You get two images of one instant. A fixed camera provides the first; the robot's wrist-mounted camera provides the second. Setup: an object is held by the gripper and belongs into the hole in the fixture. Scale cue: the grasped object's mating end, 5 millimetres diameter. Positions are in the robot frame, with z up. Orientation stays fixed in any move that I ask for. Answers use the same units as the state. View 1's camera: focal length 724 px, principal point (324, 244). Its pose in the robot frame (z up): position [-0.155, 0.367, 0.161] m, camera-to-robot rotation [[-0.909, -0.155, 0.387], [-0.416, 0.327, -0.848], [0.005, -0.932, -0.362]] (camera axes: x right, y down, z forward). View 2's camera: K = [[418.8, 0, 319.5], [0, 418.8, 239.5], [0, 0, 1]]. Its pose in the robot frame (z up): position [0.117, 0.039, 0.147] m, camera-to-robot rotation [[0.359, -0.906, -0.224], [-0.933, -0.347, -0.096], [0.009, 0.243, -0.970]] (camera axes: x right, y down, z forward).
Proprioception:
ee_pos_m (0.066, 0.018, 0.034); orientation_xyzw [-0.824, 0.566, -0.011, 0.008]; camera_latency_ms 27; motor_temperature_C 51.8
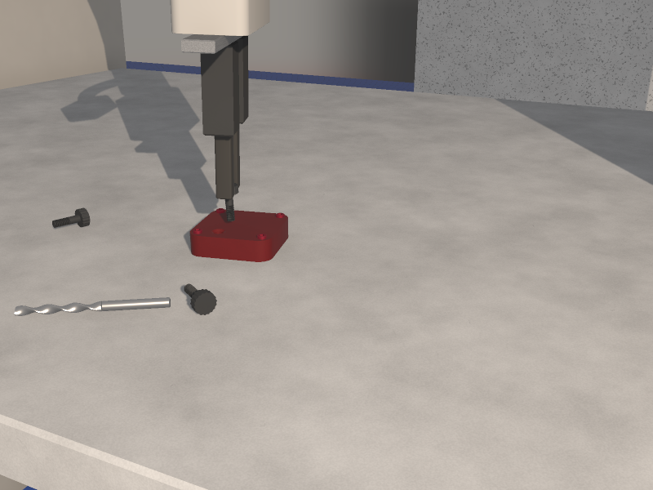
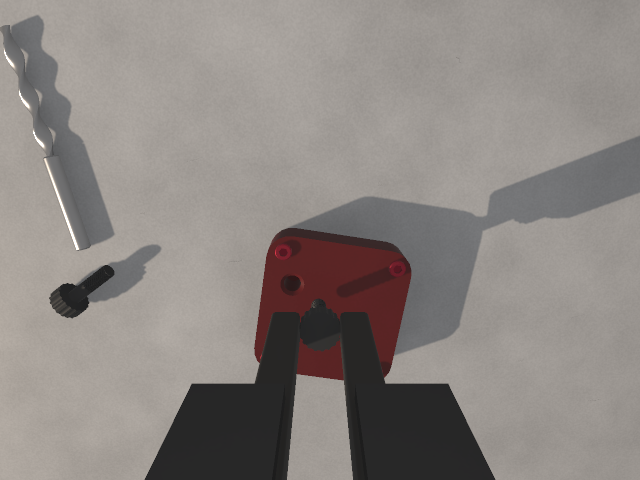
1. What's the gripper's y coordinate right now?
0.018 m
